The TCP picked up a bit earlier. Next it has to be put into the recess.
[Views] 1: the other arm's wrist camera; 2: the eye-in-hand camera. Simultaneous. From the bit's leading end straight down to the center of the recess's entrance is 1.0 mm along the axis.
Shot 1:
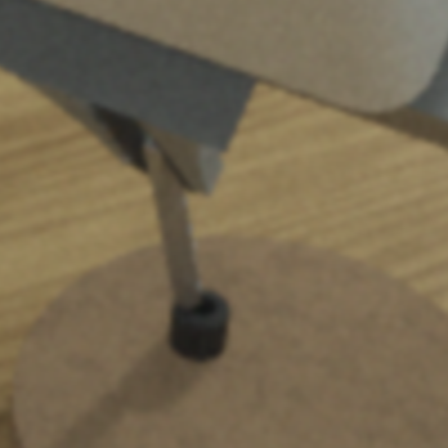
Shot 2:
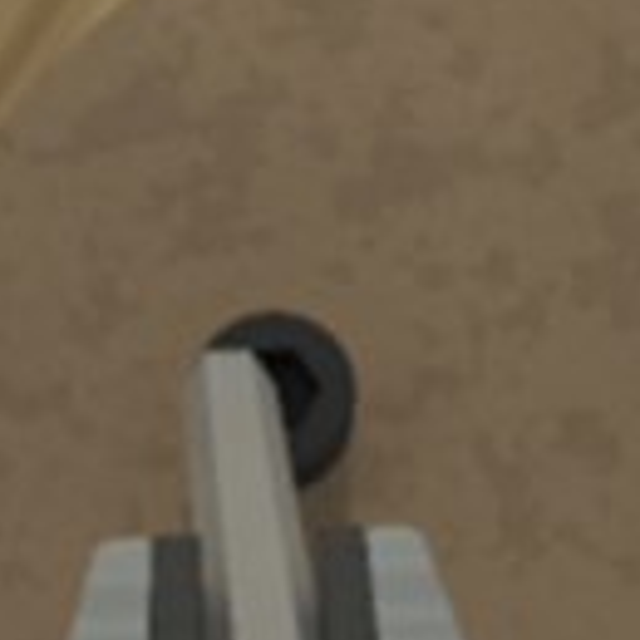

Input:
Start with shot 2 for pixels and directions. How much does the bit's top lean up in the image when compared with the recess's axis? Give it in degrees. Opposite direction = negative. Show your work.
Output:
Tip at (228, 389)
30 mm back along its center line: (251, 563)
If it were straight, that would be at (217, 253)
The difference has a component of 295.5 px down in the image
At about 21.83 px/mm, that's 295.5 / 21.83 = 13.5 mm
Its top leans asin(13.5 / 30) = 27° that way, so its tip points up in the image
Answer: -27
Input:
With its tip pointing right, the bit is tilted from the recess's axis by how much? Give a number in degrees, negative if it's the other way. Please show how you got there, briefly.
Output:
Tip at (228, 389)
30 mm back along its center line: (251, 563)
If it were straight, that would be at (217, 253)
The difference has a component of 35.1 px right
At about 22.01 px/mm, that's 35.1 / 22.01 = 1.6 mm
Its top leans asin(1.6 / 30) = 3° that way, so its tip points left
Answer: -3
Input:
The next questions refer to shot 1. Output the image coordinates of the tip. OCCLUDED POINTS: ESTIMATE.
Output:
(187, 294)
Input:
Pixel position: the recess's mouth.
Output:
(201, 306)
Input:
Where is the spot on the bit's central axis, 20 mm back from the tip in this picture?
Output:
(177, 235)
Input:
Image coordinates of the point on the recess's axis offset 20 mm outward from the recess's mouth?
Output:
(216, 201)
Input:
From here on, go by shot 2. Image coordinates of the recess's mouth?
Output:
(273, 390)
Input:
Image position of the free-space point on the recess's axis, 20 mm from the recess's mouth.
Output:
(272, 306)
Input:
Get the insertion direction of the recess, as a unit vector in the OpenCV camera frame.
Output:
[0.00, 0.35, 0.94]
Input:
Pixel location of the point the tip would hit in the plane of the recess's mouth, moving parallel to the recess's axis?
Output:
(228, 392)
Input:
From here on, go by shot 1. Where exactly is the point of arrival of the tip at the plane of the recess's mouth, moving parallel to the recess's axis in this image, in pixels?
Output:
(187, 300)
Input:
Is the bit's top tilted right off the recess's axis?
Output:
No
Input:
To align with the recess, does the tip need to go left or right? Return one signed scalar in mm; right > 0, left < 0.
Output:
2.4
